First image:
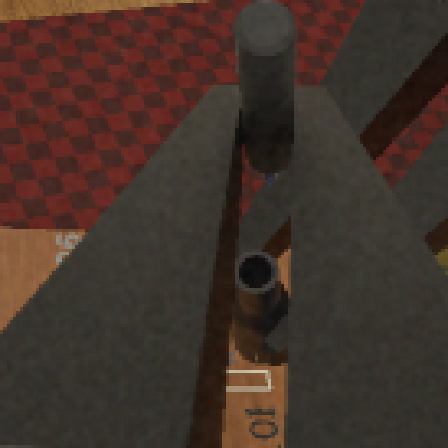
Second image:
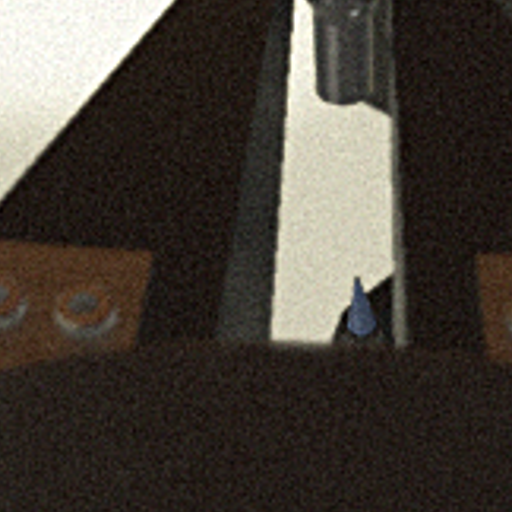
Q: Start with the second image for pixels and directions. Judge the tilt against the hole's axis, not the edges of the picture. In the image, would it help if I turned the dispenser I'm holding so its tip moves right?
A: Yes
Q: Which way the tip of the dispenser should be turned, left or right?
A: It should be turned to the right.
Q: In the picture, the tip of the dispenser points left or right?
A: left
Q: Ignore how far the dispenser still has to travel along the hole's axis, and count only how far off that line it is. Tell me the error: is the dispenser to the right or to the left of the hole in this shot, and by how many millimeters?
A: To the right, 1.8 millimeters
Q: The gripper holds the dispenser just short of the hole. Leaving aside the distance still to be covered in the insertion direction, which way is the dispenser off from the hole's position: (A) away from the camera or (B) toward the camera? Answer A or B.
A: B
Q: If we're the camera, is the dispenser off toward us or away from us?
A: toward us
